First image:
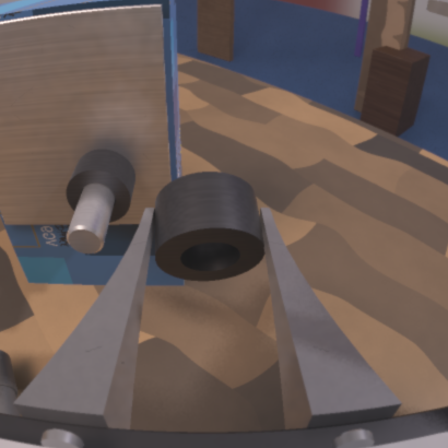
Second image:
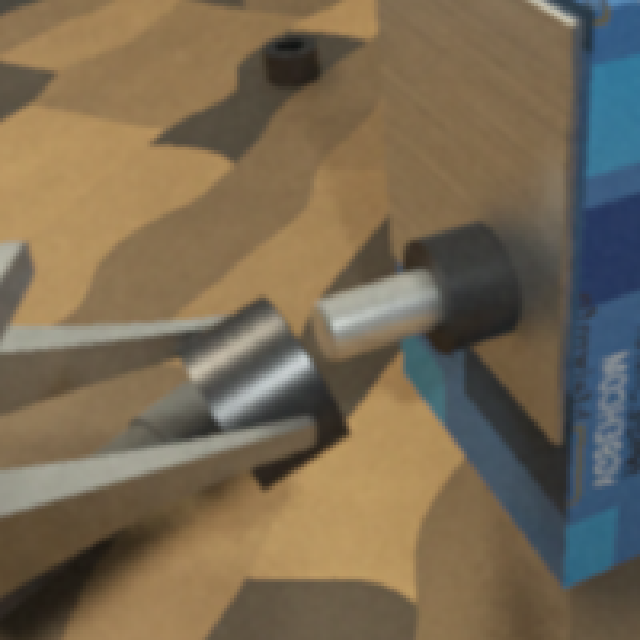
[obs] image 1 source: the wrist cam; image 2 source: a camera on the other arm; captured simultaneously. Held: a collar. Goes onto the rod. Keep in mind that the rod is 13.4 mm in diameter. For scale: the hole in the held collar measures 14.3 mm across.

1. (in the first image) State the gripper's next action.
Swing the collar's rear end 7° to the left and 15° toward the viewer, pivoting on its leading end. Move the collar 33.4 mm to the left and 38.0 mm away from the viewer. Then push it straight on.
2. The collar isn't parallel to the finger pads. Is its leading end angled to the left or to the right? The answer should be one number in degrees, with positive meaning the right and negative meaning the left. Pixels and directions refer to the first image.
-4
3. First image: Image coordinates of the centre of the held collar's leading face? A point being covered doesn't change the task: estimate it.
[205, 203]
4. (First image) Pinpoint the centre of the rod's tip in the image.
[84, 241]
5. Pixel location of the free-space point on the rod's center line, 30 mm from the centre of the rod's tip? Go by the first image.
[64, 311]
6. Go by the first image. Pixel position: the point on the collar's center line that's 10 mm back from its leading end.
[208, 236]
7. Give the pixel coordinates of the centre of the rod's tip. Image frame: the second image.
[321, 332]
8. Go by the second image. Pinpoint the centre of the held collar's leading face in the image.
[306, 364]
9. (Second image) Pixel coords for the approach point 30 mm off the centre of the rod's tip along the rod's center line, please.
[180, 378]
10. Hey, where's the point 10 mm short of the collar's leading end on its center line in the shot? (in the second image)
[252, 399]
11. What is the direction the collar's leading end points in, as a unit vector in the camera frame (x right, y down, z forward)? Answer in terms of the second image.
[0.82, -0.51, 0.24]
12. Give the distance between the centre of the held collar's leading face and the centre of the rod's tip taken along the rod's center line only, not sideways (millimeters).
16.1 mm
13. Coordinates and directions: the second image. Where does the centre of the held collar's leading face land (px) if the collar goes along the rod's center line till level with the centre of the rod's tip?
[398, 334]
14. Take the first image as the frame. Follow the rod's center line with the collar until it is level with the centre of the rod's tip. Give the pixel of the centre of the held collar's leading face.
[204, 169]
